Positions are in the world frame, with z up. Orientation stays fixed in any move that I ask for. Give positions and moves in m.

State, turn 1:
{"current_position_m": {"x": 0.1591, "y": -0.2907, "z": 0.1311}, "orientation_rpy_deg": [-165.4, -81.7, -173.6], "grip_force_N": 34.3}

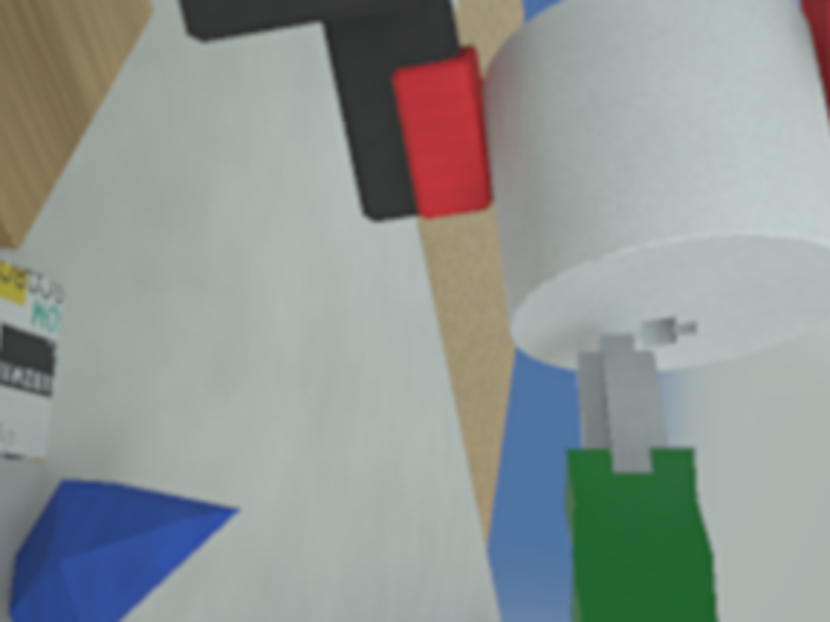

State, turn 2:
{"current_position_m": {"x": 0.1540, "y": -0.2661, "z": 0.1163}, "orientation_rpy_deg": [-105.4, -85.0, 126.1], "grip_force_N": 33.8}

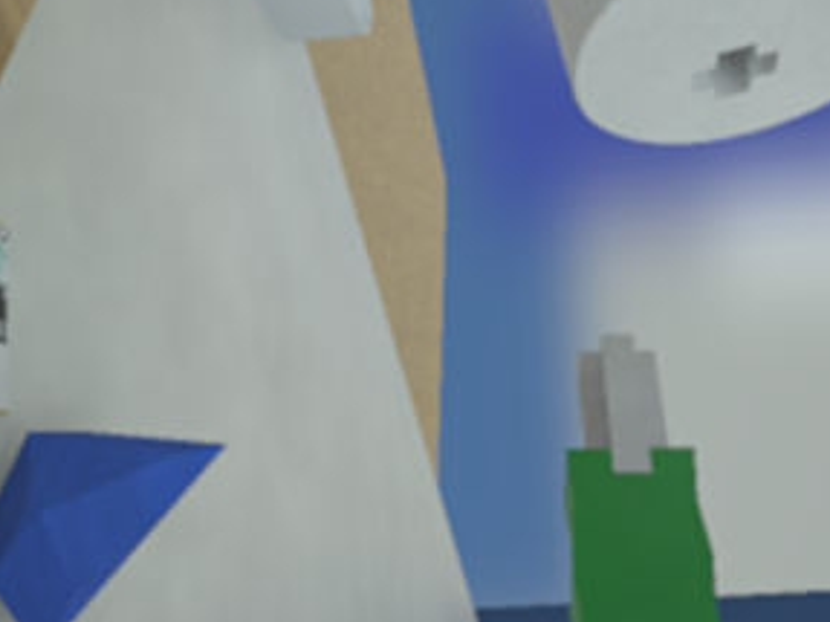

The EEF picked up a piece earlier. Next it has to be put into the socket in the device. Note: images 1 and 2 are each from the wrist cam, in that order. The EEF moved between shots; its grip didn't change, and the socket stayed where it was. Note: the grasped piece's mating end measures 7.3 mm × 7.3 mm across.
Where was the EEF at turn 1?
{"x": 0.1591, "y": -0.2907, "z": 0.1311}
